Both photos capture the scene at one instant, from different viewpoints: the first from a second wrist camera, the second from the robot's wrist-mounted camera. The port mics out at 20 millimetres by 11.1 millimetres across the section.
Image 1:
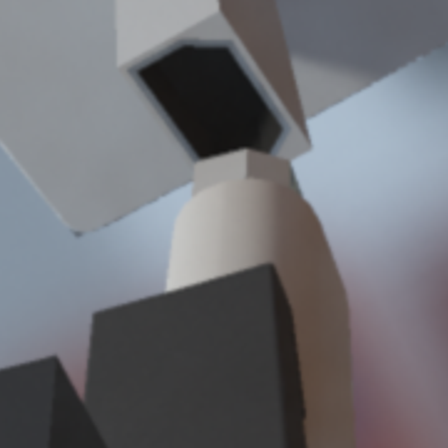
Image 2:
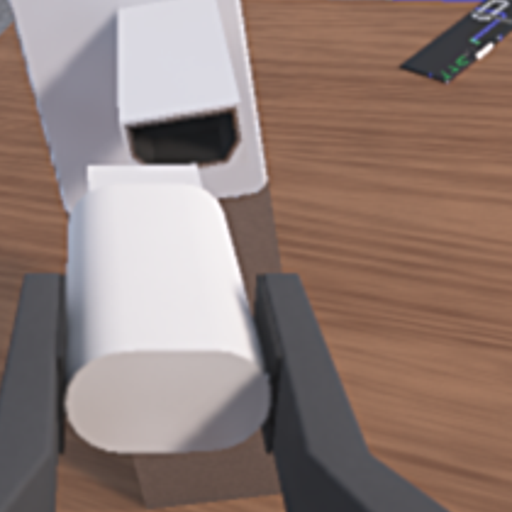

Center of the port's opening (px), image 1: (217, 109)

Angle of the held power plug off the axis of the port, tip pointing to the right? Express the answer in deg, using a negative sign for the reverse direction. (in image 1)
6.8

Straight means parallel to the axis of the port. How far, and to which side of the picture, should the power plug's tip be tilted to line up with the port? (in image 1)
6.8° to the left
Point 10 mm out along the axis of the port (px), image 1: (223, 153)

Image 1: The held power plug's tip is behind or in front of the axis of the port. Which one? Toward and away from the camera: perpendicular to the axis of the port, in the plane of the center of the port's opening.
Behind

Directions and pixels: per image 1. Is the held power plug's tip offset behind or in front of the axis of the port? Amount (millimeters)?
Behind, 8 mm
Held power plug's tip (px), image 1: (264, 216)
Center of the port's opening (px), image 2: (185, 142)
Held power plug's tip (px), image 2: (141, 190)
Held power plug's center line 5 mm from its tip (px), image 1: (263, 241)
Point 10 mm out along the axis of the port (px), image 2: (189, 174)
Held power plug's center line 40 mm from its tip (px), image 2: (161, 346)

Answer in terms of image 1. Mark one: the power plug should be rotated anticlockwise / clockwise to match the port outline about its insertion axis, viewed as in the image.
anticlockwise

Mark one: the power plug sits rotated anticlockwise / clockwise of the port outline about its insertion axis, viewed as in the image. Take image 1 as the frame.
clockwise
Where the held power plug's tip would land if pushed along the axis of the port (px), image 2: (139, 150)
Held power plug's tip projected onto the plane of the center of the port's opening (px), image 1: (254, 159)
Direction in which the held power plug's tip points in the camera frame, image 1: [0.09, -0.39, 0.92]
